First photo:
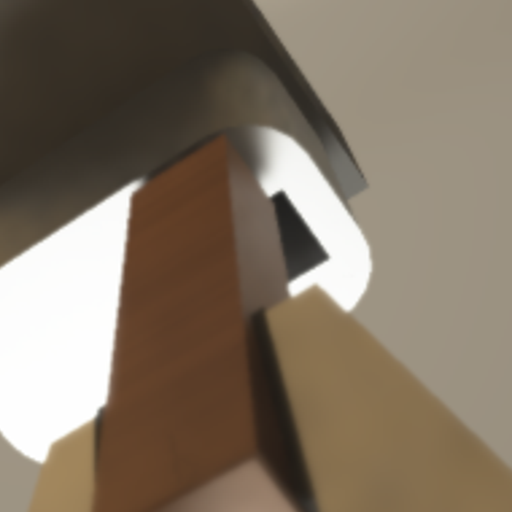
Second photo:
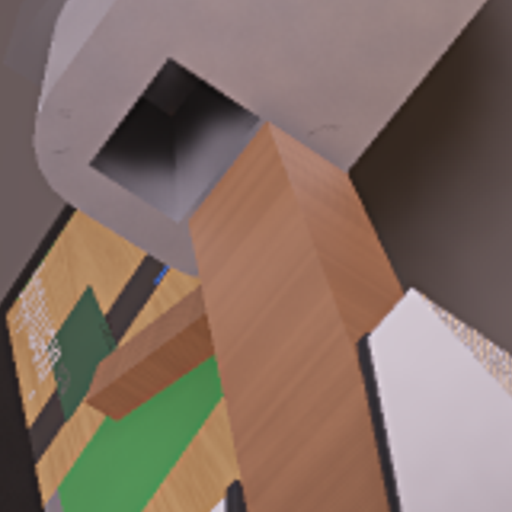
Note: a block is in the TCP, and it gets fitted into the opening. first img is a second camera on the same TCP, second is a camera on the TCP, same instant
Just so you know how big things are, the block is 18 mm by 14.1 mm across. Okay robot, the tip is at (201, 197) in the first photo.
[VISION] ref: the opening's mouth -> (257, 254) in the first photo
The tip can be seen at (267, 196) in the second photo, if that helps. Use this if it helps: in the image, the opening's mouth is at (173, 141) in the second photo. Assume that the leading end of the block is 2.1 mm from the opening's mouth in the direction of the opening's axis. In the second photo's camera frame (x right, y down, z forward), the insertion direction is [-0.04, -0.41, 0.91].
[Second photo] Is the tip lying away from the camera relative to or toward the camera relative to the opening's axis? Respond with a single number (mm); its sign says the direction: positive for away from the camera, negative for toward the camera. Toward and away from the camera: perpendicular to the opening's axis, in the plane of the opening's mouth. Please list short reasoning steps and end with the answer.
The second photo: tip at (267, 196), opening at (173, 141)
The first photo: tip at (201, 197), opening at (257, 254)
Let g be the gap along the axis, d the offset away from the second photo's camera, and s the offset to the right in the second photo
s ≈ 11.7 mm
In the second photo it looks 8.2 mm out along the axis: 0.37 g + 0.93 d - 0.08 s = 8.2
In the first photo it looks -10.9 mm out along the axis: 0.44 g - 0.8 d - 0.39 s = -10.9
Solving: g = 2.0 mm, d = 9.0 mm
Answer: 9.0
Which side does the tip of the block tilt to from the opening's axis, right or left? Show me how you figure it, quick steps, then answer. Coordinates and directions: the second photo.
Tip at (267, 196)
50 mm back along its center line: (333, 394)
If it were straight, that would be at (306, 389)
The difference has a component of 26.0 px right
At about 9.47 px/mm, that's 26.0 / 9.47 = 2.7 mm
Its rear end leans asin(2.7 / 50) = 3° that way, so its tip points left
Answer: left
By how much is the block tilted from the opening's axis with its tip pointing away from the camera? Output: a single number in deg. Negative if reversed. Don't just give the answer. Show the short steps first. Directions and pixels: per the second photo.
If it were straight, the block would be seen about 24° from end-on
It's seen about 26° from end-on
Its rear end leans 26 - 24 = 2° away from the camera, so its tip points toward the camera
Answer: -2
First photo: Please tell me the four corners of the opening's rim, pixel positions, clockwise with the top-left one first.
(183, 249), (282, 188), (331, 258), (234, 316)
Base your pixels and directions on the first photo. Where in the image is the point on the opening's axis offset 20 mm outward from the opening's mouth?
(271, 312)
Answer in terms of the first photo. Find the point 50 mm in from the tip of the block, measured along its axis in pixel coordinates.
(206, 344)
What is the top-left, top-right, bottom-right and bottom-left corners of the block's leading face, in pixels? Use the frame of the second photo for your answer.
(266, 123), (341, 173), (267, 264), (193, 218)
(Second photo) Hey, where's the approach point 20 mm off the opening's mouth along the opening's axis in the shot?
(177, 202)
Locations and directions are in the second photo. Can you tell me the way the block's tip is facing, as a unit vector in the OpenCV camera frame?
[-0.10, -0.42, 0.90]
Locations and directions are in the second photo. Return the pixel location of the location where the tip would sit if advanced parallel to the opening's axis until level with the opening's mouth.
(266, 190)
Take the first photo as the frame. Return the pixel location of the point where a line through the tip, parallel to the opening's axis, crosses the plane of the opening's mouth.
(200, 192)
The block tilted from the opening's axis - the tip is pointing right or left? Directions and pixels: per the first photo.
right
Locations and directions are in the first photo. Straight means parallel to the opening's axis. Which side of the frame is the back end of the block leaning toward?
Left
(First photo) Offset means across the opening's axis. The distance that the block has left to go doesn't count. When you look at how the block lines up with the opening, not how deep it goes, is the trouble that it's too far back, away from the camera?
No
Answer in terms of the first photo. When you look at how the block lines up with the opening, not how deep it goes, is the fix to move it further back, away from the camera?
Yes
